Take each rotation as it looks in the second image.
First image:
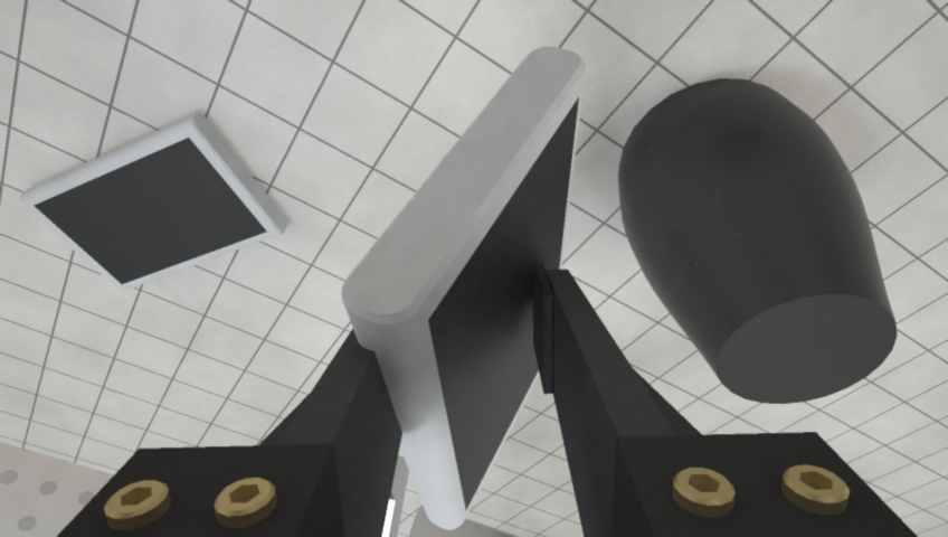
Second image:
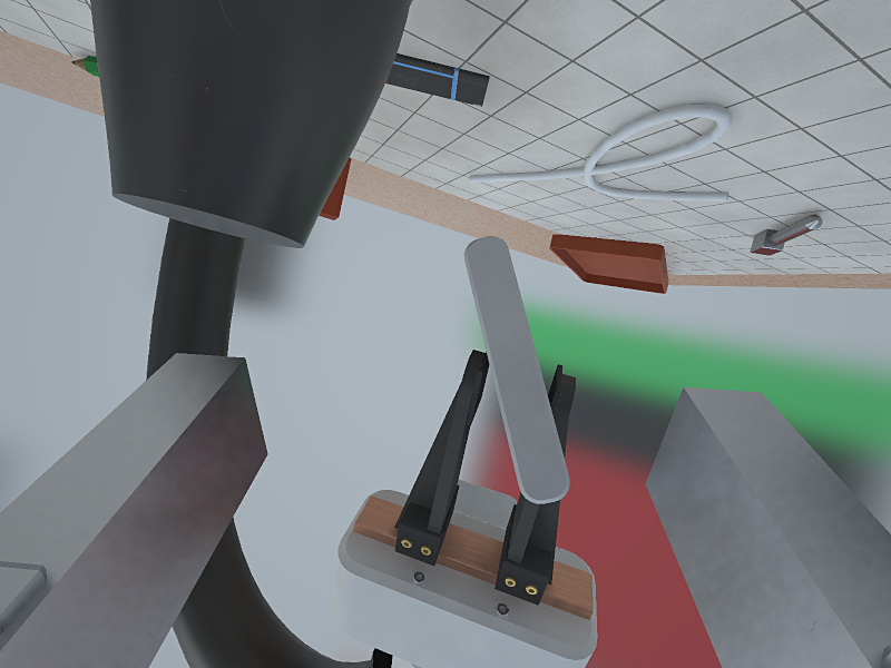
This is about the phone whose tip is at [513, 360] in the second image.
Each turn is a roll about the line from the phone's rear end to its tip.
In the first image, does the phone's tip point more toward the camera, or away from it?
away
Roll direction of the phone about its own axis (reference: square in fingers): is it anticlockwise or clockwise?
anticlockwise
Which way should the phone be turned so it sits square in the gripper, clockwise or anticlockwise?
clockwise
